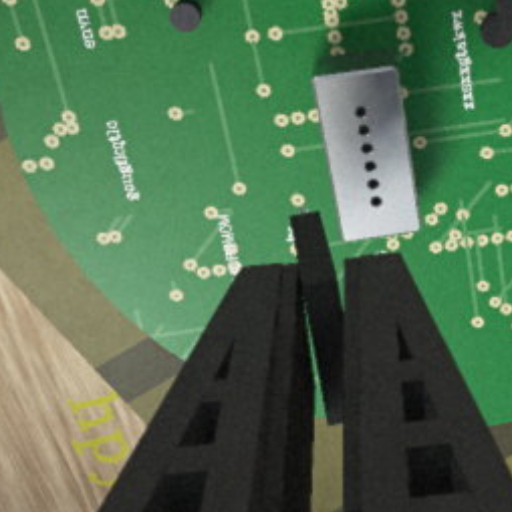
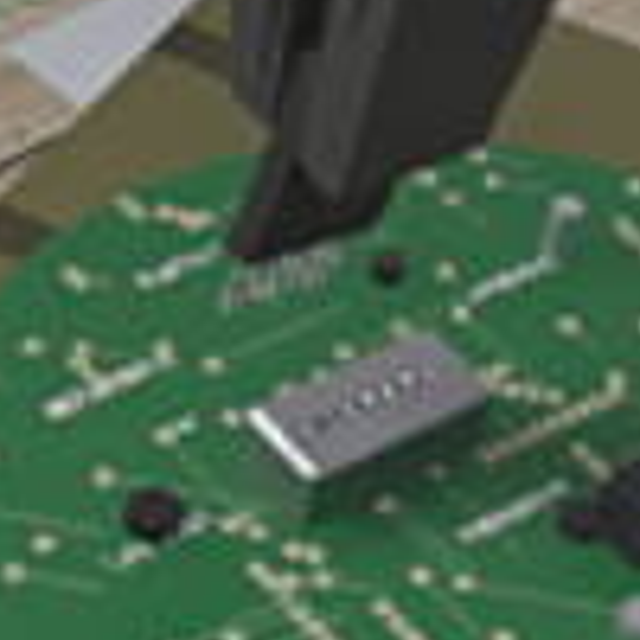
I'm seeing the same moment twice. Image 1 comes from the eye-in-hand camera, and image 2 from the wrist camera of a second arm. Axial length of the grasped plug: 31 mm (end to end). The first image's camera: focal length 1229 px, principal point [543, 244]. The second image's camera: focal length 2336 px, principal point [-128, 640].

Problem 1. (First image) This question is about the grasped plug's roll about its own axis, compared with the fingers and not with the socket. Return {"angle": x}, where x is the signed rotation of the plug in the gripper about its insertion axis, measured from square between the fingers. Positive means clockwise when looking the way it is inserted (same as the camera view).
{"angle": -3.0}
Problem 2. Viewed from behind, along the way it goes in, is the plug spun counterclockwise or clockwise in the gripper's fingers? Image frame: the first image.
counterclockwise
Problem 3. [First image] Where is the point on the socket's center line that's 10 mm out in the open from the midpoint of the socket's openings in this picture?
[370, 188]
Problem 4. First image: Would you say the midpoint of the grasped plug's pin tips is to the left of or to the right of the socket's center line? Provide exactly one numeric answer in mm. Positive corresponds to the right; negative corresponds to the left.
-7.1
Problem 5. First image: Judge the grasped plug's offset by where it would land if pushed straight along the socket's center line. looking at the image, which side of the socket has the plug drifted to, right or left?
left
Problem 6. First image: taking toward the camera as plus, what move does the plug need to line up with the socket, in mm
+9.1 mm
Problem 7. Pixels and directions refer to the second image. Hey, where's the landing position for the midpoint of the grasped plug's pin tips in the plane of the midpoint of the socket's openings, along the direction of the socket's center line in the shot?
[259, 373]
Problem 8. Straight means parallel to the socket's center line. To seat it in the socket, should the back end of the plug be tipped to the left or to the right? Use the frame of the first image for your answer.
left
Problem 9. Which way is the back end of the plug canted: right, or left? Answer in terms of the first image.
It's canted right.
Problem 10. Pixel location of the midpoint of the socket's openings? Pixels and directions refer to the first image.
[368, 158]
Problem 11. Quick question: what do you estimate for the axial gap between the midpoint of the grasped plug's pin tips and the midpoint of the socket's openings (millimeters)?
10.8 mm
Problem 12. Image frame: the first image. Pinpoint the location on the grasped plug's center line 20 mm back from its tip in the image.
[323, 315]
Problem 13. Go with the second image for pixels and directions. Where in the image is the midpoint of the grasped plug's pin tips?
[275, 293]
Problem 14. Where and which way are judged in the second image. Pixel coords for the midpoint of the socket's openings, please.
[373, 398]
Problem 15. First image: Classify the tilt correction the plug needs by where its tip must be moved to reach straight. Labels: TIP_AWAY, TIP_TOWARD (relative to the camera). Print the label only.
TIP_TOWARD
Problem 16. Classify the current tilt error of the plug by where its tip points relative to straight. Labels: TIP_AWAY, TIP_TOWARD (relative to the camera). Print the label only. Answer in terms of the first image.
TIP_AWAY
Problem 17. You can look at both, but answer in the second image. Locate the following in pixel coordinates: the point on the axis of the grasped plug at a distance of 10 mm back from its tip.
[309, 218]
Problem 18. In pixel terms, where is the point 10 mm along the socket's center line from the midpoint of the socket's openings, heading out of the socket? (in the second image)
[392, 324]
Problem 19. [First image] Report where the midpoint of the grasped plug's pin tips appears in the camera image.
[311, 257]
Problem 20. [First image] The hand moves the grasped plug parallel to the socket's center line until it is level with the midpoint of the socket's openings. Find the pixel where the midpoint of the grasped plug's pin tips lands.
[313, 220]
